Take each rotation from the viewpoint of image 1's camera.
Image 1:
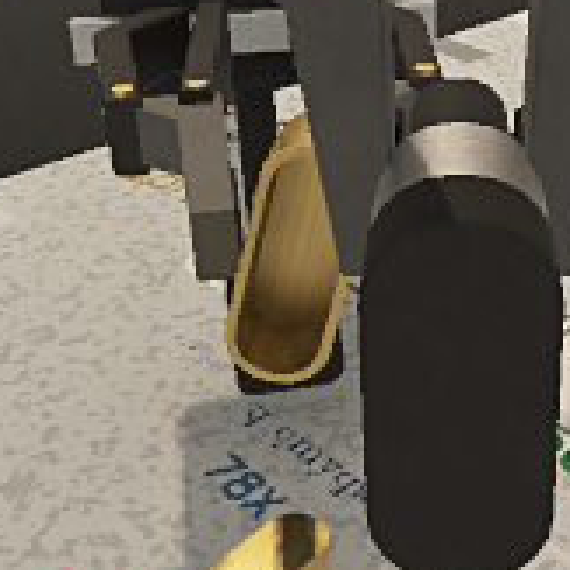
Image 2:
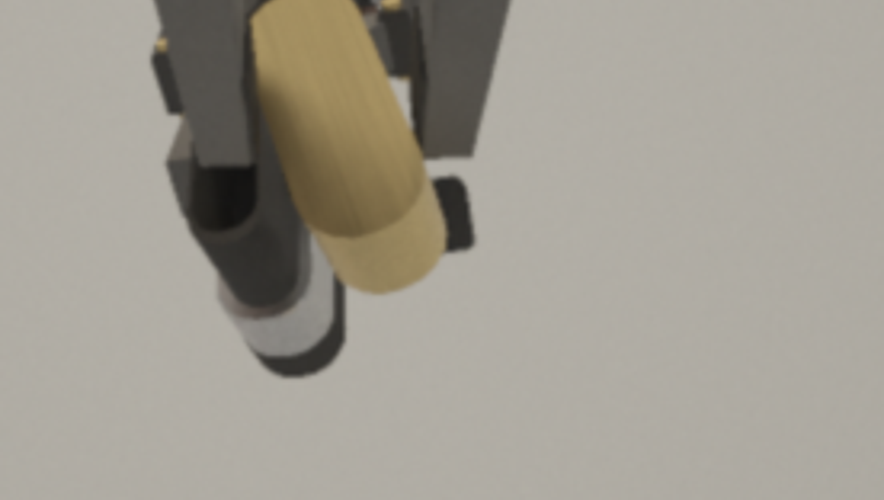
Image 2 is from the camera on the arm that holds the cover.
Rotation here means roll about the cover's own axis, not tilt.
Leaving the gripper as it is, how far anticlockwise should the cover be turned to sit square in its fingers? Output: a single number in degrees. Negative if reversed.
16.4
